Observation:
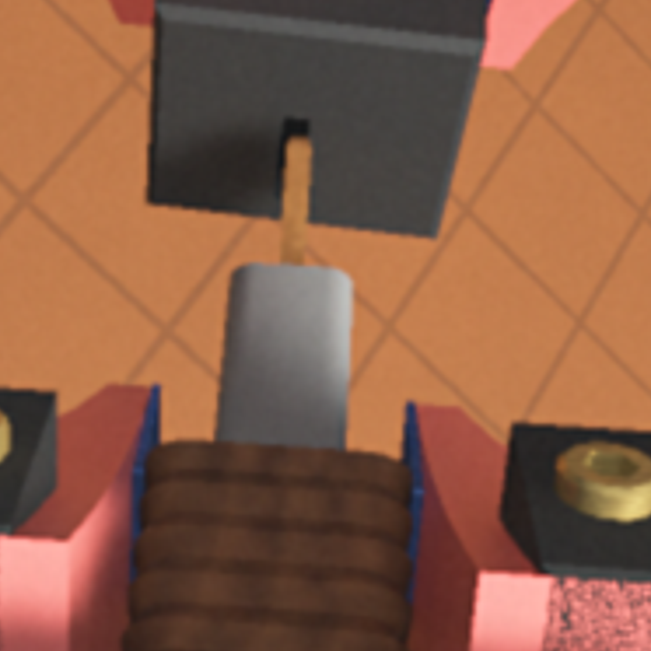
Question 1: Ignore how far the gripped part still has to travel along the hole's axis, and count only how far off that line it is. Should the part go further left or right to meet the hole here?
left

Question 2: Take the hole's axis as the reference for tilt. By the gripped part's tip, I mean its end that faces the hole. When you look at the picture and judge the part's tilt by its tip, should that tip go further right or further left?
The tip should go further right.

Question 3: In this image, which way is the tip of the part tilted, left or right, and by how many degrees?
Left, 2 degrees

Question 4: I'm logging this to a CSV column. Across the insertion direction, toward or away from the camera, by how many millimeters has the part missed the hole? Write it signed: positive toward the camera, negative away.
1.5

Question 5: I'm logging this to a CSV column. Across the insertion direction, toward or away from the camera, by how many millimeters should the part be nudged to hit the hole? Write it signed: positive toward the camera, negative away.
-1.5

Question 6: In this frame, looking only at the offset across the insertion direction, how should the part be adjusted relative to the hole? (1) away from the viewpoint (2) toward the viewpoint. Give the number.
1
